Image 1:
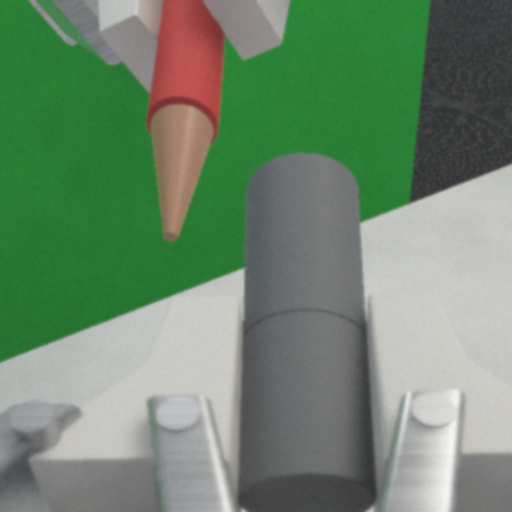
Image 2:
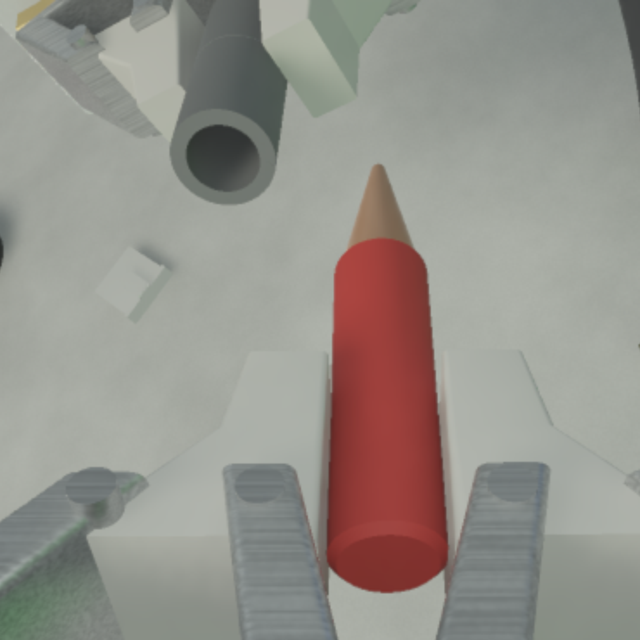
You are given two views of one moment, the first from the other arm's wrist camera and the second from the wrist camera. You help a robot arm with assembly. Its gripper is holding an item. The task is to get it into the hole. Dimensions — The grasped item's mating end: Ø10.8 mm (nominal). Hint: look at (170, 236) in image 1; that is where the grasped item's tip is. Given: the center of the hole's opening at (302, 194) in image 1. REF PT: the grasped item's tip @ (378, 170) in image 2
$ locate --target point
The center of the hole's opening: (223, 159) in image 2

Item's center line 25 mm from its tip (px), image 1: (182, 128)
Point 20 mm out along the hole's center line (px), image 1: (300, 97)
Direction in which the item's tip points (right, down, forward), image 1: [0.00, 0.85, -0.52]
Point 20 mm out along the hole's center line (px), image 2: (206, 234)
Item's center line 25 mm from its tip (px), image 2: (380, 273)
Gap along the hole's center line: 1.8 mm
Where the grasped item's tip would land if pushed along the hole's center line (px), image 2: (378, 163)
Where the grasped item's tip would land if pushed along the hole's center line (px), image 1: (169, 245)
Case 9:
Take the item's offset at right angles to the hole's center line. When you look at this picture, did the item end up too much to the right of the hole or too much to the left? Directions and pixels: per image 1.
left
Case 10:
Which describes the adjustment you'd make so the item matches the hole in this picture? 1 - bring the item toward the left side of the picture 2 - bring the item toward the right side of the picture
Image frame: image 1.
2
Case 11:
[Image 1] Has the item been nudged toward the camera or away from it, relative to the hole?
Away from it
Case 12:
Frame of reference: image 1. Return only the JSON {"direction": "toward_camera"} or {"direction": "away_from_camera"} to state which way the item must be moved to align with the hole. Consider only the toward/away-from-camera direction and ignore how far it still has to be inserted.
{"direction": "toward_camera"}
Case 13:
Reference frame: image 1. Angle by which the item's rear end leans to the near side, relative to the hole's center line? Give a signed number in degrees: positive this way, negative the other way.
-2
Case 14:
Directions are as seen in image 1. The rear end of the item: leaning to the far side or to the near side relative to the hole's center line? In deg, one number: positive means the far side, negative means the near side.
2
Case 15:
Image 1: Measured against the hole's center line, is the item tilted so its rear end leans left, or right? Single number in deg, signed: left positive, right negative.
-1
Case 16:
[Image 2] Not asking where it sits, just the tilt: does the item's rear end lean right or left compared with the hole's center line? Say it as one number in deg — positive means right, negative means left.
1
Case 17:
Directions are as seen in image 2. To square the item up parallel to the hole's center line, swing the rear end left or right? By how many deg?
1 deg left
